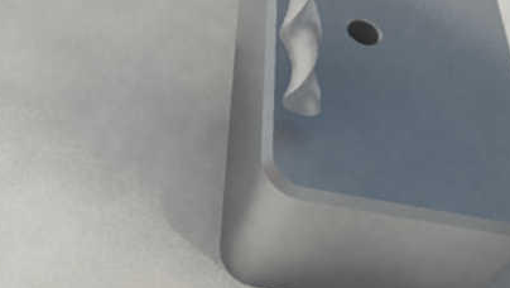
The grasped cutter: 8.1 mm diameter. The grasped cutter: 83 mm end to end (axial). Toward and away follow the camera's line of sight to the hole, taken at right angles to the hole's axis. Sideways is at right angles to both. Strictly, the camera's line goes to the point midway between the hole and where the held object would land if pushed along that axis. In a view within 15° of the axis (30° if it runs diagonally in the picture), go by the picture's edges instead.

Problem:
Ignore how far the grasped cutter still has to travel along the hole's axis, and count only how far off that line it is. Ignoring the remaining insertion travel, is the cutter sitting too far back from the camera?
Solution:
No.
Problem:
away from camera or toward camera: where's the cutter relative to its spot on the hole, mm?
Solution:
toward camera, 37.1 mm
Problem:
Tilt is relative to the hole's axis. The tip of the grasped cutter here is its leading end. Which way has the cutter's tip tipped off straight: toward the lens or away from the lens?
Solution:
Away from the lens, by 7.3°.
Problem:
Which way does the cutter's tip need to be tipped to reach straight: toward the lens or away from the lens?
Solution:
Toward the lens, by 7.3°.
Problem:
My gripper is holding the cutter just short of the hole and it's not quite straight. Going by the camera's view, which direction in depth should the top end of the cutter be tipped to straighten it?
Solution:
Away from the camera
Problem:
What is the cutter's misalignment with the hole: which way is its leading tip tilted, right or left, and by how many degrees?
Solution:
Right, 16.3 degrees
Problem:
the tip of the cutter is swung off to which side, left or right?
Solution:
right
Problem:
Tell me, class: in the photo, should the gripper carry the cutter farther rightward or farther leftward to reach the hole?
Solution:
It should carry it farther rightward.
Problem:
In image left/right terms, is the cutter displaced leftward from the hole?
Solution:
Yes
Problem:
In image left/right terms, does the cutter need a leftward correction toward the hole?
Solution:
No
